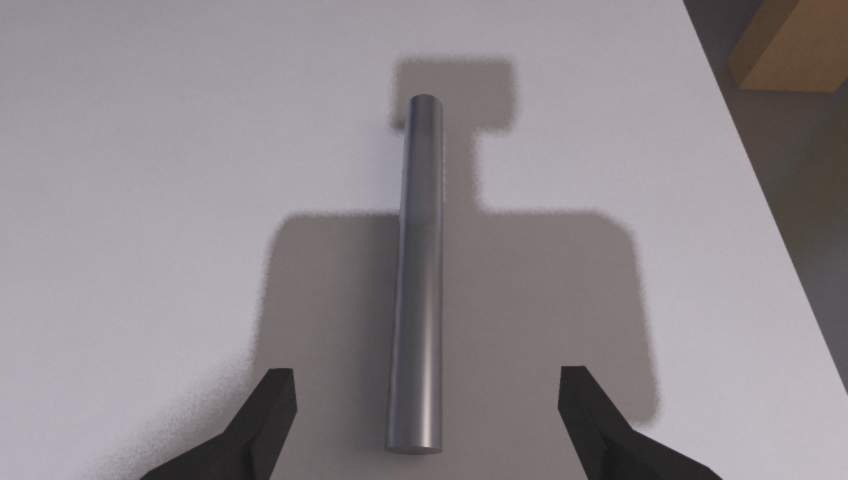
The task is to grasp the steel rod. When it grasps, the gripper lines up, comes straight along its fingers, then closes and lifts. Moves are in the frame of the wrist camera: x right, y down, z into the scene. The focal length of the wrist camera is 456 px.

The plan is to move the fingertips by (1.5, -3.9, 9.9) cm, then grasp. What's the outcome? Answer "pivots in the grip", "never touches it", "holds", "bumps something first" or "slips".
holds
